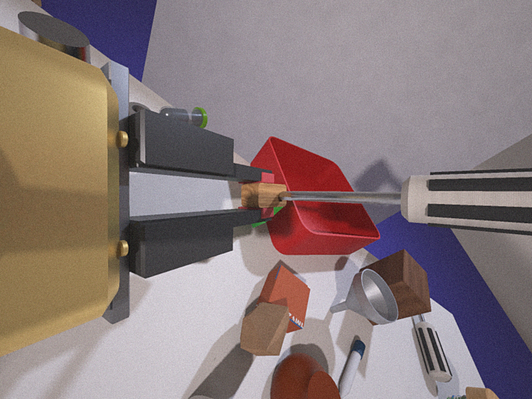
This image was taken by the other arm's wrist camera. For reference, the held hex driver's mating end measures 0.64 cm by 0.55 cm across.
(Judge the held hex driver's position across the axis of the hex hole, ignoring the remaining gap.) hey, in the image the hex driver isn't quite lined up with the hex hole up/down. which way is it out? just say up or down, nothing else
up
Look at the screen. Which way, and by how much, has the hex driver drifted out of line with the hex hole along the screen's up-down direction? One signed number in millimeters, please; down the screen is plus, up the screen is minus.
-1.4 mm
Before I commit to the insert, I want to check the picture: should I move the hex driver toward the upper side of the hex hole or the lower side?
Move it toward the lower side in the picture.
